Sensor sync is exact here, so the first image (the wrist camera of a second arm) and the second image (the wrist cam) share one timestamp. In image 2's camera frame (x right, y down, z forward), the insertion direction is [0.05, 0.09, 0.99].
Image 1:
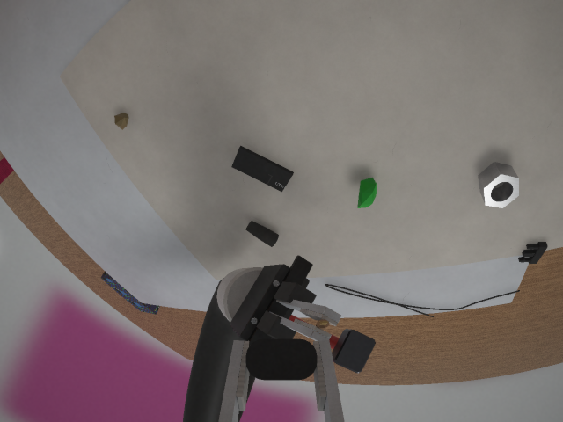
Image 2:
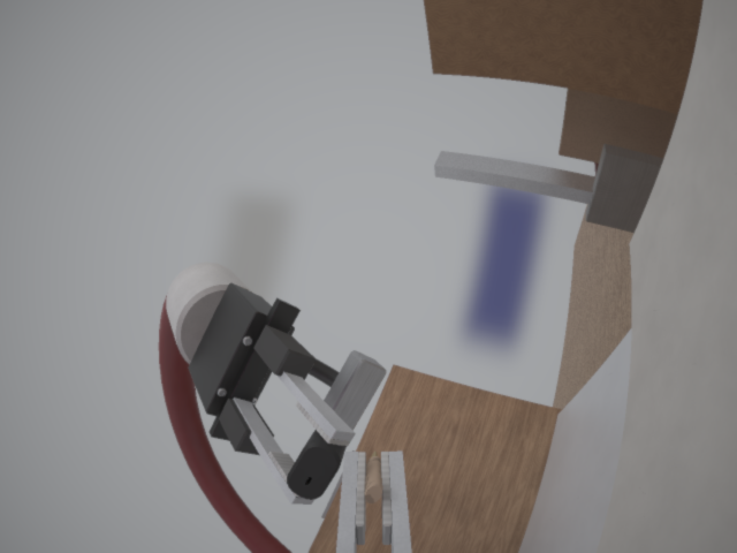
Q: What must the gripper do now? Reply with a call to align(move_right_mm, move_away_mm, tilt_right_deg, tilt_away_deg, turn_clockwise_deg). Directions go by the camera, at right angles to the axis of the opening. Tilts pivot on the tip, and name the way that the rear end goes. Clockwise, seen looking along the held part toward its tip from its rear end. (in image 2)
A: align(-20.0, 19.4, -1, 6, 1)
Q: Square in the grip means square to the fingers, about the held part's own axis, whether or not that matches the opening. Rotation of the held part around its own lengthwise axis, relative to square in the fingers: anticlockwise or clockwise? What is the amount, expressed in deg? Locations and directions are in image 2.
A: 29° clockwise
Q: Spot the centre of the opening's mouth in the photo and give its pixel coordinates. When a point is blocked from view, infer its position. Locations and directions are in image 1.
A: [272, 355]
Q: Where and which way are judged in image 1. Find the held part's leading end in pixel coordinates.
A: [323, 322]
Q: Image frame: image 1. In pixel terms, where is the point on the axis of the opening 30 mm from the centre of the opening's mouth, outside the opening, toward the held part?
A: [274, 353]
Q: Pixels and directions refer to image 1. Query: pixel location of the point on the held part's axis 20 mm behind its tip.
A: [322, 325]
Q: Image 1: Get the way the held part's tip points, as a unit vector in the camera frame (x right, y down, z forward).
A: [-0.10, -0.45, -0.89]
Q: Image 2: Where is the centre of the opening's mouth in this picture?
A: [308, 481]
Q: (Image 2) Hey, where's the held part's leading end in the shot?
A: [373, 455]
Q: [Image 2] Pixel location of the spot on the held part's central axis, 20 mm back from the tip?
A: [373, 473]
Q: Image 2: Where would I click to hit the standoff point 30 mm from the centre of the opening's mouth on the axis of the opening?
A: [289, 520]
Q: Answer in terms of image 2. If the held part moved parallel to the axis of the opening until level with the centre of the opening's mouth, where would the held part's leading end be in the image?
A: [373, 453]
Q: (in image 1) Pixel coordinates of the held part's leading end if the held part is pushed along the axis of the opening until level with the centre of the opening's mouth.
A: [324, 321]
